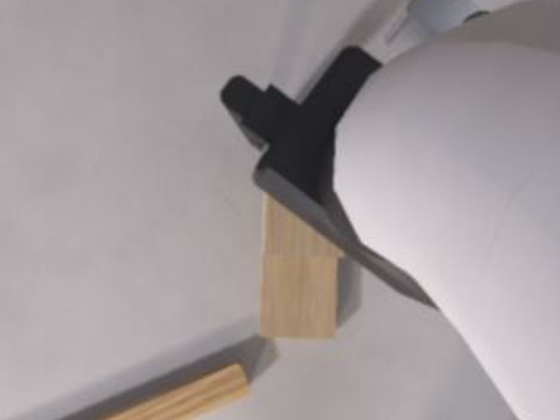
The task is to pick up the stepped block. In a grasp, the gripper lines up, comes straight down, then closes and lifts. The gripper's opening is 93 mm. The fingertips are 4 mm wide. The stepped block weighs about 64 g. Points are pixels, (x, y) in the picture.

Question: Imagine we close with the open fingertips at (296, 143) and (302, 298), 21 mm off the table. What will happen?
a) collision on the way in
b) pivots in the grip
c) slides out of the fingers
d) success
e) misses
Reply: d
